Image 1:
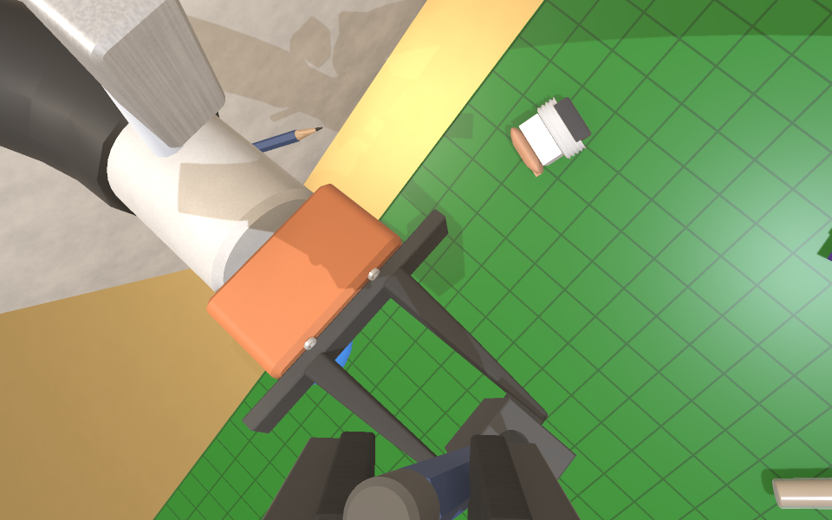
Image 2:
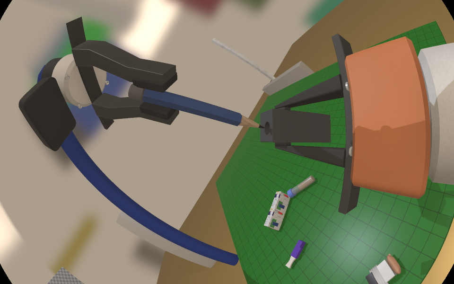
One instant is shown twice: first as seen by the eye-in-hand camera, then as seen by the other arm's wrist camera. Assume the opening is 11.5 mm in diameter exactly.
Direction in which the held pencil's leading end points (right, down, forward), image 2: [0.89, 0.21, 0.40]
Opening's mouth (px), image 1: (512,449)
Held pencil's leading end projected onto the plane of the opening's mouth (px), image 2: (267,127)
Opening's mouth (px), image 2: (267,128)
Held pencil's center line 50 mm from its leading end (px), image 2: (209,110)
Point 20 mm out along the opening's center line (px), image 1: (524,455)
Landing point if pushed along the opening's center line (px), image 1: (511,449)

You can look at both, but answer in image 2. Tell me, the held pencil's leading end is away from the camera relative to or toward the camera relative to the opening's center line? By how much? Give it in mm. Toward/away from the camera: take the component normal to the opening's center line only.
Away, 0.1 mm

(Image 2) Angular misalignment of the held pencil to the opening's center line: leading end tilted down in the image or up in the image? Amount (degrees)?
Down, 13°
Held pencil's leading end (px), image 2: (264,127)
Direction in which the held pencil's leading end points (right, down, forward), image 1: [0.32, 0.24, 0.92]
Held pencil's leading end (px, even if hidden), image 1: (513,450)

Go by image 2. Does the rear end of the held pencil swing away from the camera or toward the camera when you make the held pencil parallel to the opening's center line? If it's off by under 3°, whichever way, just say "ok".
Away
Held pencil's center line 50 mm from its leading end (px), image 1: (478,469)
